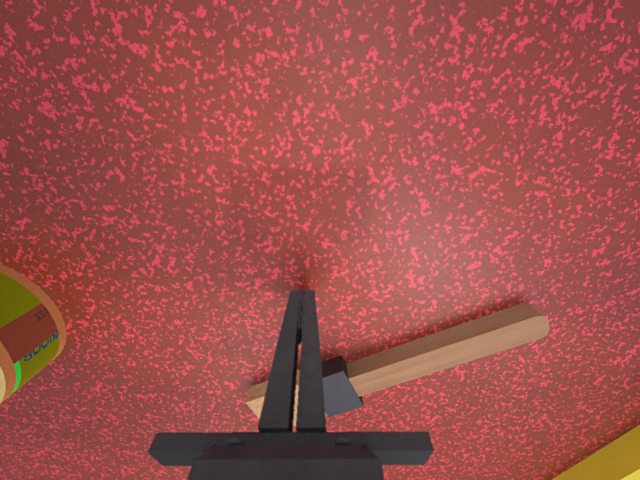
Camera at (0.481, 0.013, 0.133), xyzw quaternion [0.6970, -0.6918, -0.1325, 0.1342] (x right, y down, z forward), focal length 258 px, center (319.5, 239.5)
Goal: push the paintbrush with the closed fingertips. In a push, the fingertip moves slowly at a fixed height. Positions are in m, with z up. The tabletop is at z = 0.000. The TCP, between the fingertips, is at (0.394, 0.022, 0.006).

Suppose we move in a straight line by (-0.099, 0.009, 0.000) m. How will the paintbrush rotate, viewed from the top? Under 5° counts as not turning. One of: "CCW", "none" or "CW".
CCW

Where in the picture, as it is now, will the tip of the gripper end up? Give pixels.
(292, 413)

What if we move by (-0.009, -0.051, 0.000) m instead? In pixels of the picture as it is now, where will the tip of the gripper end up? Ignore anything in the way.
(390, 310)

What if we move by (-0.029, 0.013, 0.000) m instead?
(283, 337)

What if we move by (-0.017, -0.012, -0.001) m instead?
(322, 320)

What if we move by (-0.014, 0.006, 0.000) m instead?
(292, 317)

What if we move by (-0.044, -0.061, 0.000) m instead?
(398, 355)
